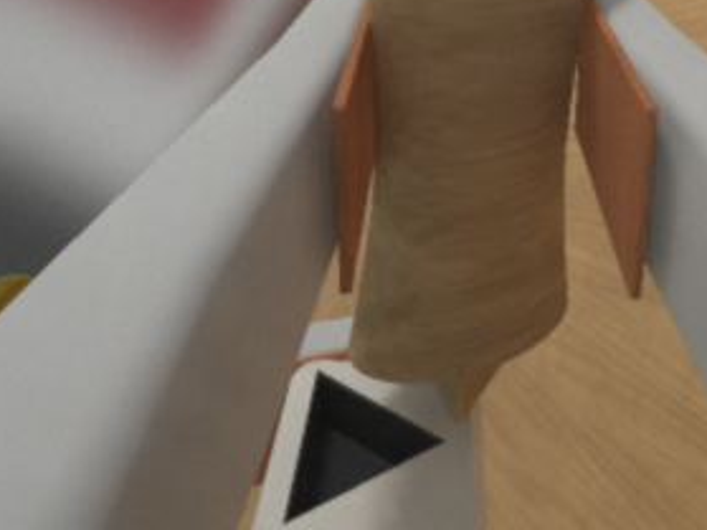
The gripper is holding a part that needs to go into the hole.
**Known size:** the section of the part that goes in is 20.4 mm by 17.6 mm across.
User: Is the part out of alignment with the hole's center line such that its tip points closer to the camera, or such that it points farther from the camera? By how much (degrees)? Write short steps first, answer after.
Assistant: If it were straight, the part would be seen about 46° from end-on
It's seen about 44° from end-on
Its tail end leans 46 - 44 = 2° closer to the camera, so its tip points farther from the camera
Answer: farther, 2°
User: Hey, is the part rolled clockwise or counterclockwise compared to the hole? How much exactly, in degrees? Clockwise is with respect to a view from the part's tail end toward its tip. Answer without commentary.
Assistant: counterclockwise, 27°
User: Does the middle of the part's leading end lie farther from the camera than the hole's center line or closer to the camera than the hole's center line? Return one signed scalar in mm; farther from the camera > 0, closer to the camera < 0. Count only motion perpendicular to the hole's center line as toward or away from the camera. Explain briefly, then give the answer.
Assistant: Tip at (460, 368), hole at (349, 439)
Gap along the axis ≈ 3.3 mm
Pushed straight in, it lands at (459, 384)
Its miss has a component of 50.8 px farther from the camera
Scale that way ≈ 5.27 px/mm
Offset = 50.8 / 5.27 = 9.6 mm
Answer: 9.6
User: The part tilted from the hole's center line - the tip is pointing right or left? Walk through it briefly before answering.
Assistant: Tip at (460, 368)
50 mm back along its center line: (477, 108)
If it were straight, that would be at (463, 100)
The difference has a component of 13.2 px right
At about 6.28 px/mm, that's 13.2 / 6.28 = 2.1 mm
Its tail end leans asin(2.1 / 50) = 2° that way, so its tip points left
Answer: left
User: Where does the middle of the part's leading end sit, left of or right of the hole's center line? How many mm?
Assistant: right, 18.5 mm
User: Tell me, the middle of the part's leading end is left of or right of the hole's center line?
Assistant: right
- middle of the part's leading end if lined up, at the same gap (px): (349, 421)
